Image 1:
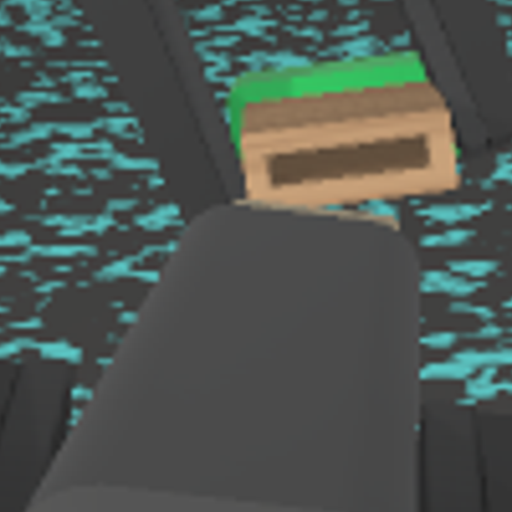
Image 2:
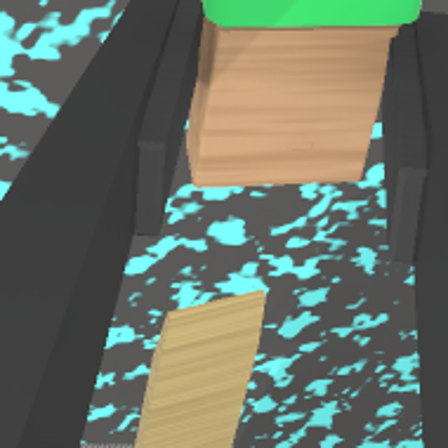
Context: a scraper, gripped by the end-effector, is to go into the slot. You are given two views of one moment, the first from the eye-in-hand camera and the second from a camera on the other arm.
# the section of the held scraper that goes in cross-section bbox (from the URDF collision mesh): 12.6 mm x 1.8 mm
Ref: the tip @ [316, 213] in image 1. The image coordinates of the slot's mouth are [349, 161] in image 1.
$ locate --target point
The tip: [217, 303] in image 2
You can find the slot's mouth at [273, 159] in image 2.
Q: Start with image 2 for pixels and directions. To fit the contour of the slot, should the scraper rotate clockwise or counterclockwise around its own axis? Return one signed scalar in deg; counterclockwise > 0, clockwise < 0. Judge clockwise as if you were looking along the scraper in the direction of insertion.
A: 14

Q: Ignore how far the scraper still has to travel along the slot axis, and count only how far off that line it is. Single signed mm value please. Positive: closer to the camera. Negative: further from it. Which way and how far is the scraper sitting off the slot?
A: 1

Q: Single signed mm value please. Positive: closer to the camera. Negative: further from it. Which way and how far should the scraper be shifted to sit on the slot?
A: -1
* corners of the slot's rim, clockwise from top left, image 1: [267, 156], [427, 136], [431, 167], [271, 187]
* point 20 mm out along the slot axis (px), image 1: [355, 199]
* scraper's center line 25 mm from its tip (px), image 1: [302, 263]
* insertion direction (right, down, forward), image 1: [-0.02, -0.10, 0.99]
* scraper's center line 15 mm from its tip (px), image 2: [197, 388]
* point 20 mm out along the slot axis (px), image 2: [247, 285]
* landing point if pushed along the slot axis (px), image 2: [244, 159]
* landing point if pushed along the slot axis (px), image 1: [313, 168]

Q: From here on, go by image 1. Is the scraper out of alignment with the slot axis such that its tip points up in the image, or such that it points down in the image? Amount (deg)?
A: 2° down

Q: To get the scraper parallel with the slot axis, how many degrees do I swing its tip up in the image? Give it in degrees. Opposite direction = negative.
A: 2
